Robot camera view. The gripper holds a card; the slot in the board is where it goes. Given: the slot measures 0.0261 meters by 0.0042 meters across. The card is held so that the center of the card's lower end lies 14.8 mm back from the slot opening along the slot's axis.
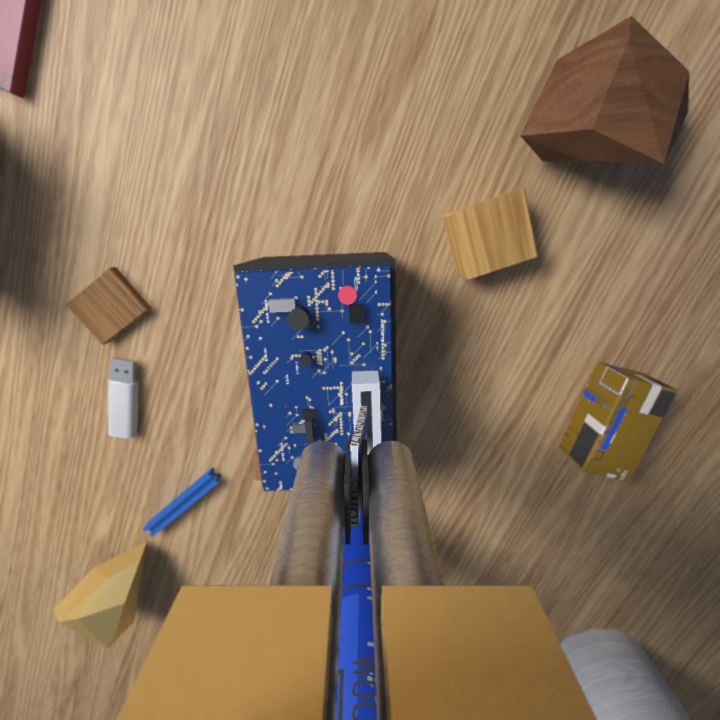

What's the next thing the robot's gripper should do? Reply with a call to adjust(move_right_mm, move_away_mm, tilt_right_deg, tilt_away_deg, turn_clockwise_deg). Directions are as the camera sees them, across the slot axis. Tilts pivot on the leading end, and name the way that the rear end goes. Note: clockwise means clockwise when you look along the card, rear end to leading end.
adjust(1.5, 1.3, 5, 6, -2)
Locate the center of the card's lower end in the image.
(363, 439)
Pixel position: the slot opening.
(367, 423)
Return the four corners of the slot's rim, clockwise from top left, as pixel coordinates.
(360, 391), (371, 390), (373, 453), (362, 453)
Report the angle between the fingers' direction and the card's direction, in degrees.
8
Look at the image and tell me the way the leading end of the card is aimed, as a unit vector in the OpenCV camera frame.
[0.09, -0.21, 0.97]
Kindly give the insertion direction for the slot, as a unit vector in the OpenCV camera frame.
[0.00, -0.31, 0.95]
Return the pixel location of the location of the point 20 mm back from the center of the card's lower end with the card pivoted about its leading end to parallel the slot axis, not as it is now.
(364, 472)
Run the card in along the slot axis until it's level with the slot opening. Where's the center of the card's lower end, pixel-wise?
(363, 420)
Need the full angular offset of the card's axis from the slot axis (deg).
8
